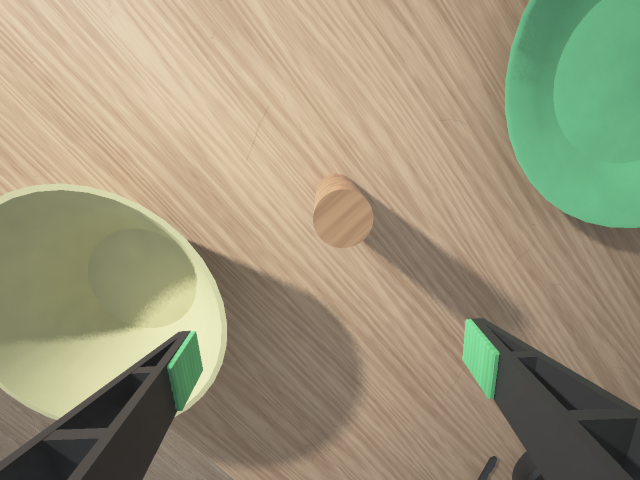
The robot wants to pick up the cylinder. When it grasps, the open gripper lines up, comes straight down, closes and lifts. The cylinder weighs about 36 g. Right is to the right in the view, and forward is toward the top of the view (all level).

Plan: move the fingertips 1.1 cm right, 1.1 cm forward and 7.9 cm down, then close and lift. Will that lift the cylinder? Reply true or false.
false

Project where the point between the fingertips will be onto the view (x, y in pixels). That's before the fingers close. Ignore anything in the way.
(345, 249)

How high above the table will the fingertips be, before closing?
5.9 cm

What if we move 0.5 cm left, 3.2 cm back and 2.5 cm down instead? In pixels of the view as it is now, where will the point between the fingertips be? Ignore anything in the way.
(318, 371)

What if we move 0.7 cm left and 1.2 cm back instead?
(311, 372)

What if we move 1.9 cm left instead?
(280, 344)

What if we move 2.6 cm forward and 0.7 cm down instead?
(331, 273)
